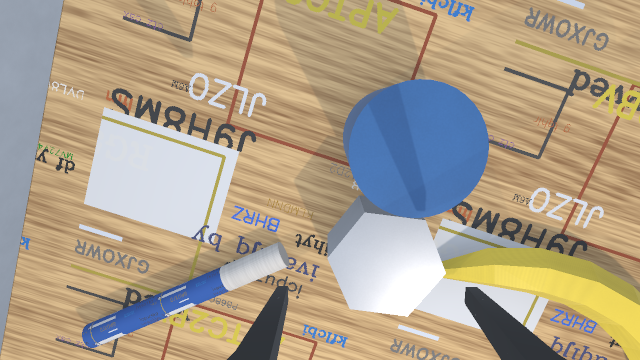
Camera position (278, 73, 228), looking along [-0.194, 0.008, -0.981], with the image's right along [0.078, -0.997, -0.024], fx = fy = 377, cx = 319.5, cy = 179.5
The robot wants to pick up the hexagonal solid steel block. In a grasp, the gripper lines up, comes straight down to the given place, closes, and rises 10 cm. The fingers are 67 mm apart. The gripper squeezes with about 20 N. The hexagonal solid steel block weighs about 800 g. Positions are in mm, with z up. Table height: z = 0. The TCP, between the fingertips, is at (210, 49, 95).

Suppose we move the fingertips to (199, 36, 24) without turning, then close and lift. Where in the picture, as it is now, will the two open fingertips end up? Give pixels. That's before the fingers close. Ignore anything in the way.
(322, 252) and (440, 253)

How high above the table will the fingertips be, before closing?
24 mm

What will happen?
It's held firmly, and lifts cleanly.

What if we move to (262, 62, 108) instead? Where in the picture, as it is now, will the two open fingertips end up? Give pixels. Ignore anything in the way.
(254, 161) and (463, 161)

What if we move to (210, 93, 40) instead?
(215, 235) and (342, 235)
